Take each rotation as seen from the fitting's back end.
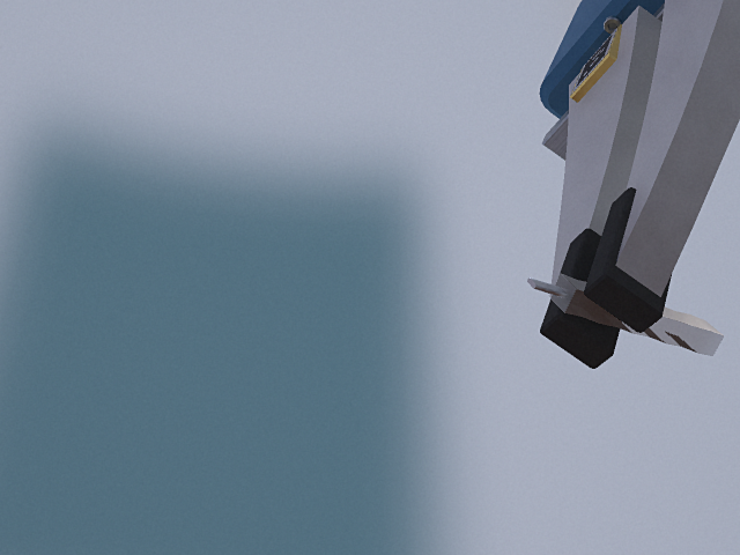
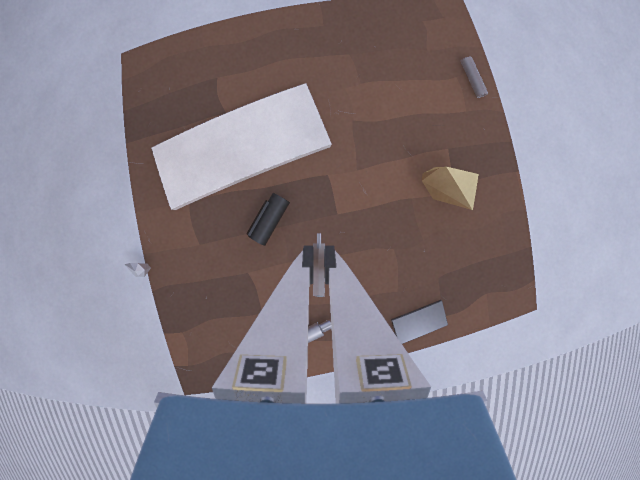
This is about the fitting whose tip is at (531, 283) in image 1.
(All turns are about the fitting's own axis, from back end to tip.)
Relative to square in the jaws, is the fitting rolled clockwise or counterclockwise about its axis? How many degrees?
32 degrees clockwise
